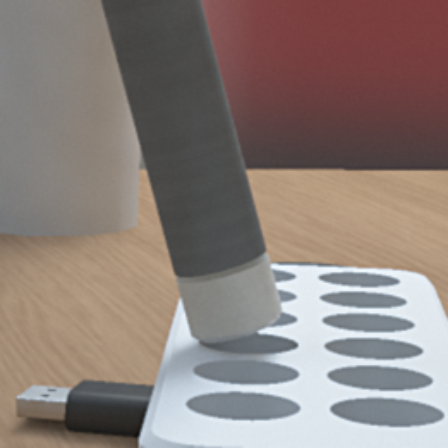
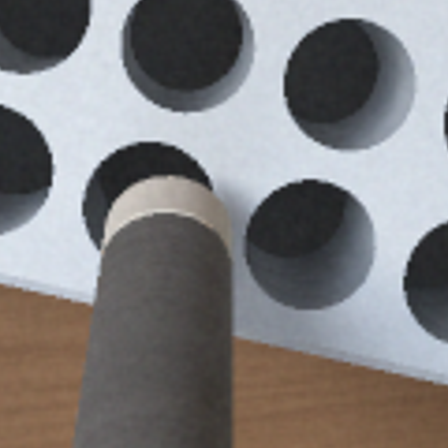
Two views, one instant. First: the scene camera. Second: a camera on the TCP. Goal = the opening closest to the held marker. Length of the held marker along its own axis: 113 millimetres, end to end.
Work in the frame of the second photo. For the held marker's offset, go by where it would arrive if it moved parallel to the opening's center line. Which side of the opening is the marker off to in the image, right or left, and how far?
Right, 2 mm
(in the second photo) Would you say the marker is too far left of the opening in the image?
No
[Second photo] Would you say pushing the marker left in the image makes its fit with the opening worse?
No
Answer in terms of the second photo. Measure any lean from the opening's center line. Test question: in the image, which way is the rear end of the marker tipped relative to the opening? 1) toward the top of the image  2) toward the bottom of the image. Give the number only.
2
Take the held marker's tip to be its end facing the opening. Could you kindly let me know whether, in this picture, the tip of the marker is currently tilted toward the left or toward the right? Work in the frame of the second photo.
The tip is tilted toward the right.
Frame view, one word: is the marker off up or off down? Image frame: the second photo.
down
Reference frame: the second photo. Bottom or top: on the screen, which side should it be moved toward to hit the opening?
top
